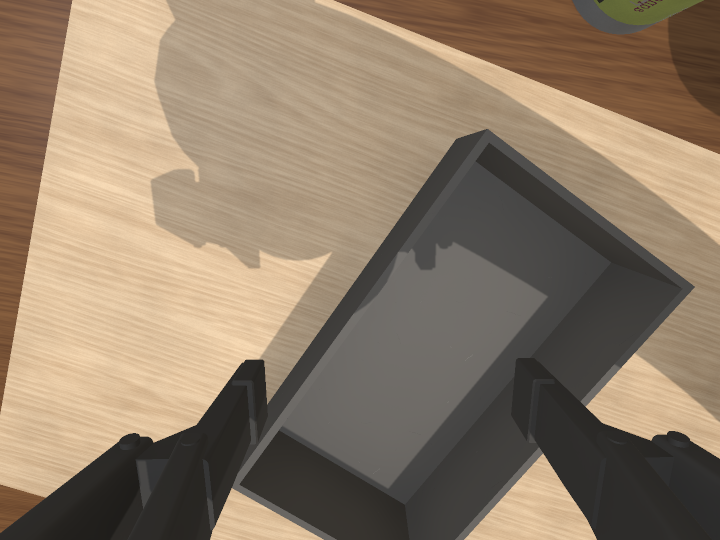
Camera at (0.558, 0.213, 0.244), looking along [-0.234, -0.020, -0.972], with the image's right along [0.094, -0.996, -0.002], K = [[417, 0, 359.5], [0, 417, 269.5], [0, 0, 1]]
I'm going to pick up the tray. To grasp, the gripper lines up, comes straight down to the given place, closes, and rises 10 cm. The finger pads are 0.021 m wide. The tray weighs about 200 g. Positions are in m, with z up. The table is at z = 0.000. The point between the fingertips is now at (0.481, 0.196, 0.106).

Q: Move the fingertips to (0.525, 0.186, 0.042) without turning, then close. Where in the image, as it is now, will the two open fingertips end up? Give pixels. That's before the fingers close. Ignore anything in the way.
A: (317, 242) and (501, 241)

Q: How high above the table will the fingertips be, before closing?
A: 0.042 m

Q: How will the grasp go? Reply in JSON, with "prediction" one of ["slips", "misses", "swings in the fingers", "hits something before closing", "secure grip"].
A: {"prediction": "secure grip"}

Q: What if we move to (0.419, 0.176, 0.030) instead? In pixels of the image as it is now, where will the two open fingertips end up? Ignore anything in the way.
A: (325, 423) and (481, 422)

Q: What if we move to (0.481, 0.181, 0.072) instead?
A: (316, 353) and (519, 352)
